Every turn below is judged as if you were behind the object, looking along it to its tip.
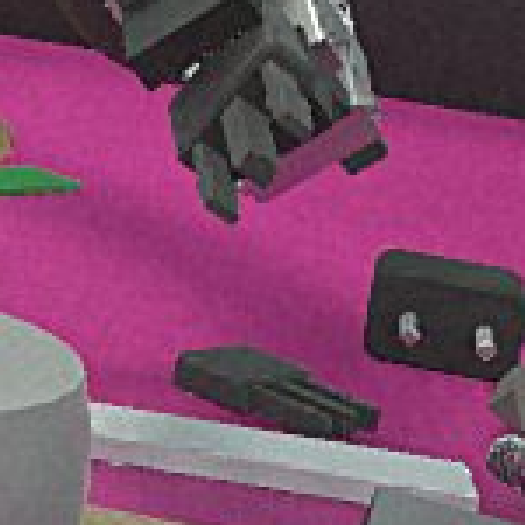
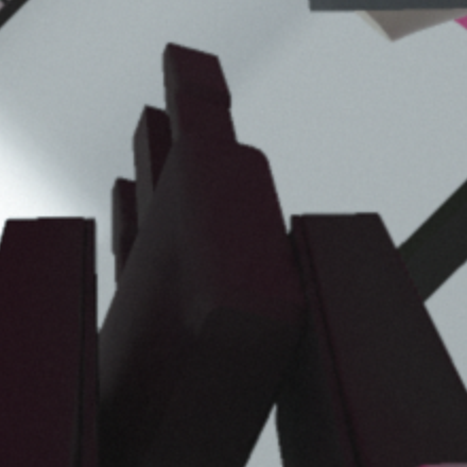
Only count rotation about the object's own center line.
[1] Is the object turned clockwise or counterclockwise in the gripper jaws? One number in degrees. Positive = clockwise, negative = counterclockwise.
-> 18

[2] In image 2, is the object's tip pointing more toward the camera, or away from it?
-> away
